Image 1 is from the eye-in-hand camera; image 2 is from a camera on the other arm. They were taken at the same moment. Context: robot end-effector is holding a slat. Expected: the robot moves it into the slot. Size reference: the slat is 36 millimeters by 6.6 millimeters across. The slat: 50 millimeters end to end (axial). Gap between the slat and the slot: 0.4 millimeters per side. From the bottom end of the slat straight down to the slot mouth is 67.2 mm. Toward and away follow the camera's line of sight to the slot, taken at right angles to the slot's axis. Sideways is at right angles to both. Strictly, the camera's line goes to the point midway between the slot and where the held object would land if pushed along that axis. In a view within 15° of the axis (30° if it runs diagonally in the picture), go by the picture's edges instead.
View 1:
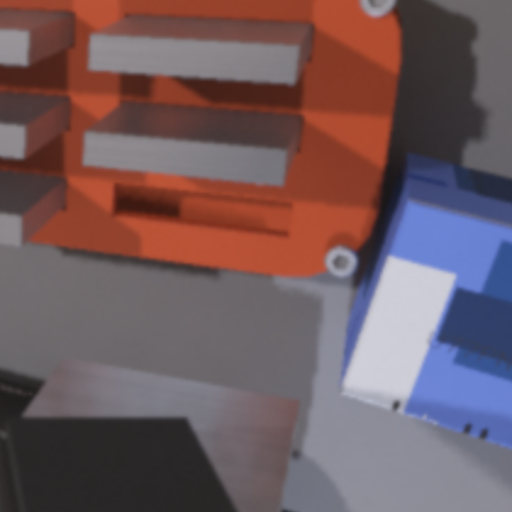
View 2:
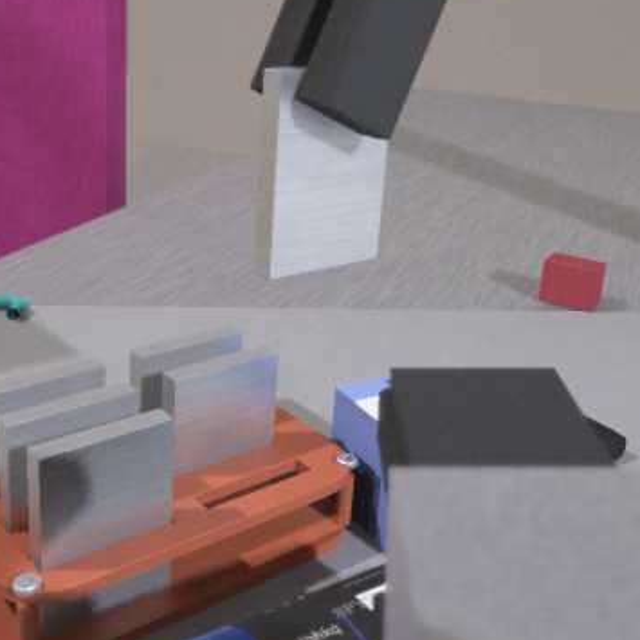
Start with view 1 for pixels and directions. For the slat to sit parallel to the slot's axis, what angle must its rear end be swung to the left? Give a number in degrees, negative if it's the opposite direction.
0
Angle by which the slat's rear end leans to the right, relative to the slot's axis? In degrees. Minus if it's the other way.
0
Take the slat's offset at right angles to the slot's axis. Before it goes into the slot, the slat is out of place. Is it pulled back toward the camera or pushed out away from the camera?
Pushed out
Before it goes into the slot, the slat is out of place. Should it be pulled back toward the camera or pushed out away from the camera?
Pulled back
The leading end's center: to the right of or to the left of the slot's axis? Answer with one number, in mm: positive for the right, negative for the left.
11
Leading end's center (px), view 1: (175,396)
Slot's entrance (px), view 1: (199,209)
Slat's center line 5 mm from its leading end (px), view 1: (169,410)
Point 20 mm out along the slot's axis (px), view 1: (182,236)
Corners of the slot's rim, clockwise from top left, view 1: (114,182), (292,202), (288,236), (112,215)
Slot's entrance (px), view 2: (254,481)
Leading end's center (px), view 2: (317,265)
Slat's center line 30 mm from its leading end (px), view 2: (325,151)
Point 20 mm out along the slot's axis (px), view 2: (258,419)
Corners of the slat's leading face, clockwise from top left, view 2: (253,272), (359,251), (376,258), (269,280)
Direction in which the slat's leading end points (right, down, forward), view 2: [-0.06, 0.95, 0.31]
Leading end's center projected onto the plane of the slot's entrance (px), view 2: (300,490)
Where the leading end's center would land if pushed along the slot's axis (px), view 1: (233,262)
